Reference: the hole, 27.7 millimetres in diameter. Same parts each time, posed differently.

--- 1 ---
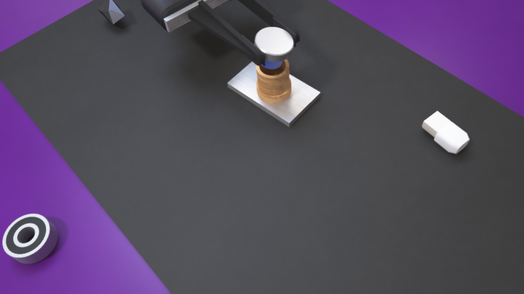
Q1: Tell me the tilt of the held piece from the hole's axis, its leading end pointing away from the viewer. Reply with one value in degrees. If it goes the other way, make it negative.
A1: 2
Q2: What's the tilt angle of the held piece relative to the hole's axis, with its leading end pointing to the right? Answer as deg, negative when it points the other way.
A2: -11

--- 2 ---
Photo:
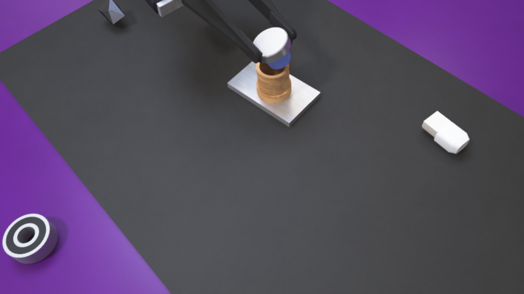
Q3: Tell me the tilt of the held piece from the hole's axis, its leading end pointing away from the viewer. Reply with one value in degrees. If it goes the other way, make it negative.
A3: 1
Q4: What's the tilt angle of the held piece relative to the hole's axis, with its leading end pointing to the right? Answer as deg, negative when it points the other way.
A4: 20
